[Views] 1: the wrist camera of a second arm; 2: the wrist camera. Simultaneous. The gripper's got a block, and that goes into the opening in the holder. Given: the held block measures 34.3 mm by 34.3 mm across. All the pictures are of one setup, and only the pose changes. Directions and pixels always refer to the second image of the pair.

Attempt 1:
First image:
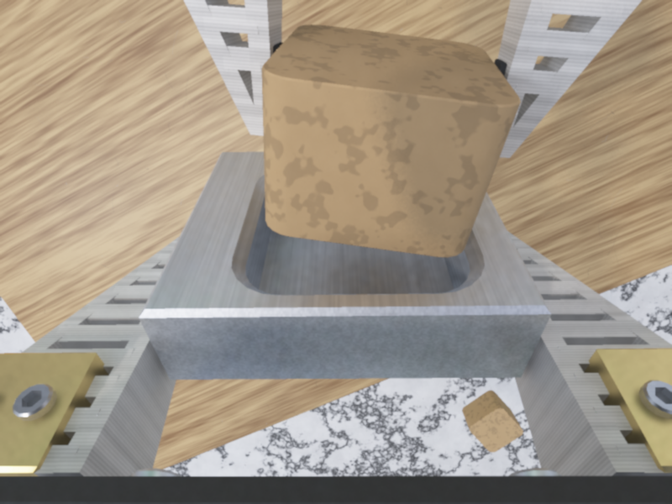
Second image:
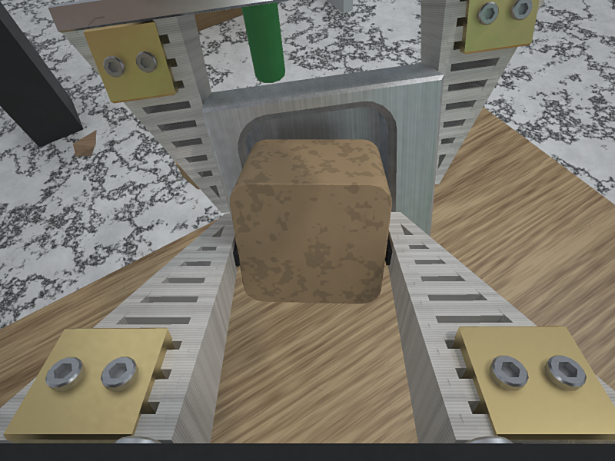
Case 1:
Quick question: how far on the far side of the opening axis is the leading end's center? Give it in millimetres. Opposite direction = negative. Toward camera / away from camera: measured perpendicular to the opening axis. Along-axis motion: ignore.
2
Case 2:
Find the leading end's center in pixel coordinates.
(314, 196)
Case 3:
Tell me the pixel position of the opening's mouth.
(321, 183)

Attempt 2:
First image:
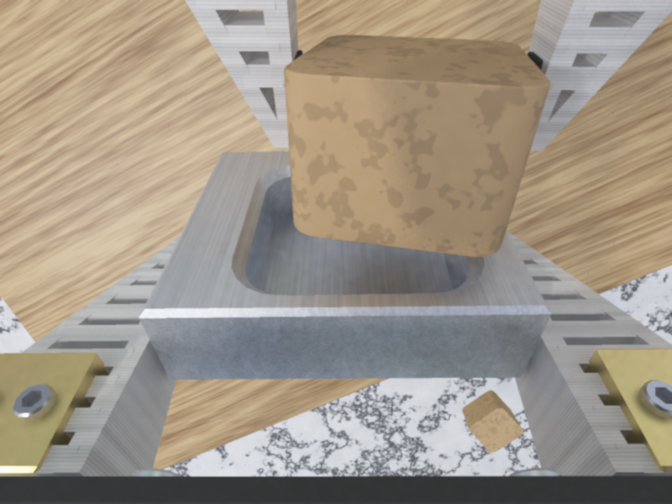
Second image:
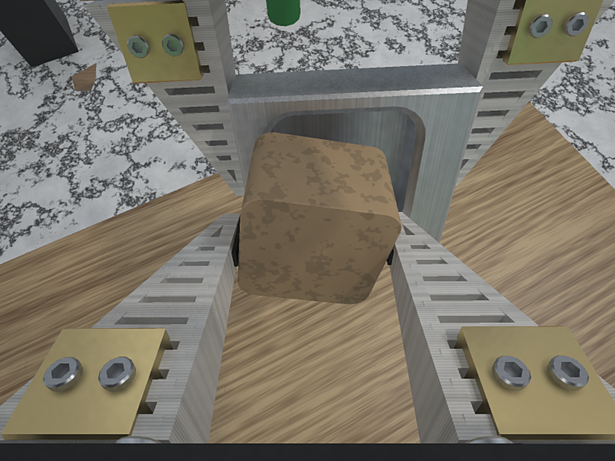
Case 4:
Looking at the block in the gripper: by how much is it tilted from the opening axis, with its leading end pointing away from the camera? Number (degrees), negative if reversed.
-4
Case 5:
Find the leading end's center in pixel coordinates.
(312, 191)
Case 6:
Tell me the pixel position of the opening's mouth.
(342, 181)
